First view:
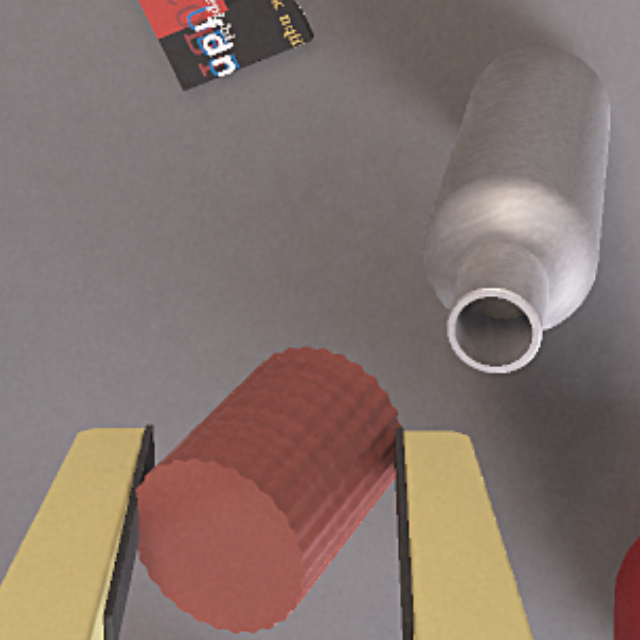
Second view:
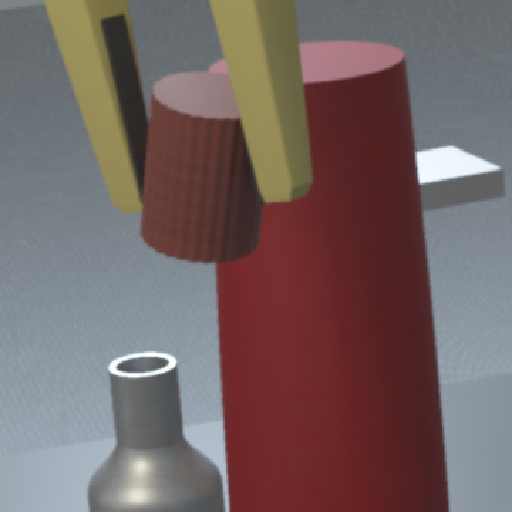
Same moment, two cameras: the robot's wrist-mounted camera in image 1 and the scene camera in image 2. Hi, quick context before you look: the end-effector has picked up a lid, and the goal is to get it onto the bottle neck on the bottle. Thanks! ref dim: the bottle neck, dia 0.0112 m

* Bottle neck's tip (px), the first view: (493, 331)
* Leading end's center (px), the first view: (323, 425)
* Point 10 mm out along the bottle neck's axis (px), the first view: (484, 373)
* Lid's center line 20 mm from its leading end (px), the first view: (233, 526)
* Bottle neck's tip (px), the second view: (142, 364)
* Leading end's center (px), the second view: (199, 236)
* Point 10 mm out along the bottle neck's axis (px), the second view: (136, 306)
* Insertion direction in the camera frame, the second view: [0.10, 0.94, 0.33]
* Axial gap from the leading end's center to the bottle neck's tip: 23.8 mm
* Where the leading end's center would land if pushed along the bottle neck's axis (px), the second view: (212, 380)
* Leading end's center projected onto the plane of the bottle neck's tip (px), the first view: (362, 322)

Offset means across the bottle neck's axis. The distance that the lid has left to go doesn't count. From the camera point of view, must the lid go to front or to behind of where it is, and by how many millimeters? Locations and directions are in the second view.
To behind, 11.1 mm

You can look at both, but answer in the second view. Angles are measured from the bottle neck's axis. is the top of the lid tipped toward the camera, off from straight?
yes

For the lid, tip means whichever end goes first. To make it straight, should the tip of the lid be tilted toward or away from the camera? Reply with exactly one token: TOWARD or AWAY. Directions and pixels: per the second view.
TOWARD

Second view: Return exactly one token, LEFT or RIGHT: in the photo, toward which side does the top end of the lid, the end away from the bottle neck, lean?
RIGHT

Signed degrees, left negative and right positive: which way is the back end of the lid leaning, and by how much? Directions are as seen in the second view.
+10°

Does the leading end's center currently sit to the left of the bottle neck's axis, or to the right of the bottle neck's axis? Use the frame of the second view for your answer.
Right

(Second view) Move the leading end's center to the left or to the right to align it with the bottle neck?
Left
